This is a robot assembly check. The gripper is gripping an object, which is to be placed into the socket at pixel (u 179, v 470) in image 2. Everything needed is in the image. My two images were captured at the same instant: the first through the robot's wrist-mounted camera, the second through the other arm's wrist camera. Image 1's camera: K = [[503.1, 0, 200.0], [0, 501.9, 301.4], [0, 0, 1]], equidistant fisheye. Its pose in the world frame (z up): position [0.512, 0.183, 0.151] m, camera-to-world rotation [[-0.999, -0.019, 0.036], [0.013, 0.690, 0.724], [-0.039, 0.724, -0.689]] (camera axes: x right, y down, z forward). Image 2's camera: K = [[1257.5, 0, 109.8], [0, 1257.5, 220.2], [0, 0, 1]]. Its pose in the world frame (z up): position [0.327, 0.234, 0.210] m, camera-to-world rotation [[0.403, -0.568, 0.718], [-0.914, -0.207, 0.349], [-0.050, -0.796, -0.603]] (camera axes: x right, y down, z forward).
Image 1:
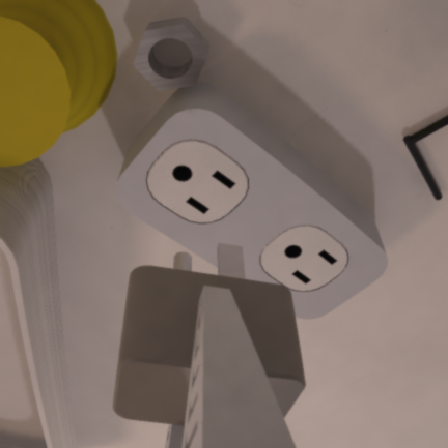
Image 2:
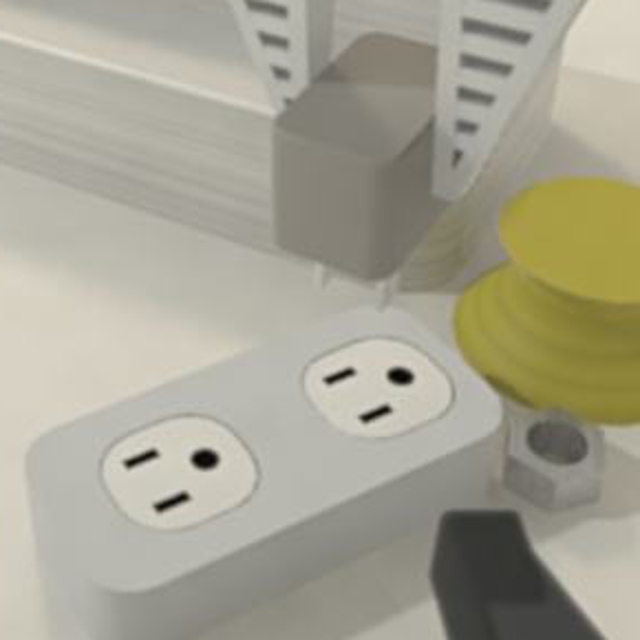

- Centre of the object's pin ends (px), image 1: (204, 260)
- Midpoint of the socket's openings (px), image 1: (304, 260)
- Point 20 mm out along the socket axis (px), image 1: (311, 301)
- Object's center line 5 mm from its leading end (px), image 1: (205, 273)
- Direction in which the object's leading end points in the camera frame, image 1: [0.00, -0.74, 0.67]
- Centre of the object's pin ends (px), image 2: (367, 276)
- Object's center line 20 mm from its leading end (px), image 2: (372, 195)
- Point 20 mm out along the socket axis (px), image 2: (177, 398)
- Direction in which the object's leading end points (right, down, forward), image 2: [0.09, 0.78, 0.62]
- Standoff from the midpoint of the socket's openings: 31 mm
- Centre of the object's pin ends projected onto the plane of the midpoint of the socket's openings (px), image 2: (356, 392)
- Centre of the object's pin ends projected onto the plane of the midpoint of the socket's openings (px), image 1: (208, 193)
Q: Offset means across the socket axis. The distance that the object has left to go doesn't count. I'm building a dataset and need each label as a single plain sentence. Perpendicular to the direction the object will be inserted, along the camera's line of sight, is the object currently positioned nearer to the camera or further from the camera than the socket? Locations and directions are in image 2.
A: It is positioned further from the camera.
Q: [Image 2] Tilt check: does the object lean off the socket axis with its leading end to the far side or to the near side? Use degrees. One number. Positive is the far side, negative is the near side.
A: +2
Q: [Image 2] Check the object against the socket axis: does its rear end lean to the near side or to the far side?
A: Near side
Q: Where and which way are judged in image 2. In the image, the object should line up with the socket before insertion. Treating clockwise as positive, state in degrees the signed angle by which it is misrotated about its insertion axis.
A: -27°
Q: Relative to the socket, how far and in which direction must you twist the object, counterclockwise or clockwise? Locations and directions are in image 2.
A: Twist it 27° clockwise.
